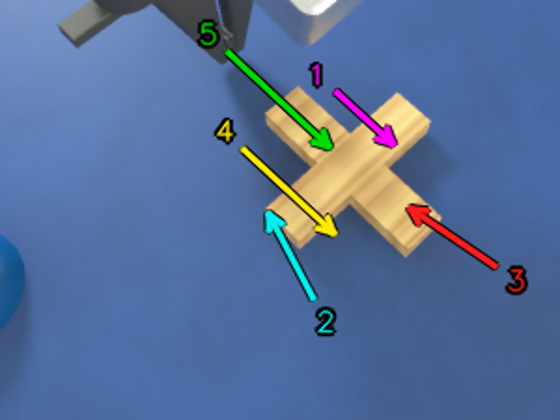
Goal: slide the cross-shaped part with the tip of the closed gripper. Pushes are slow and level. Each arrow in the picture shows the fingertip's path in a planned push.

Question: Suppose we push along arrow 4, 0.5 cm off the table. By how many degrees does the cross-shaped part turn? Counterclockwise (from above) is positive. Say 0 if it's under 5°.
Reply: 35
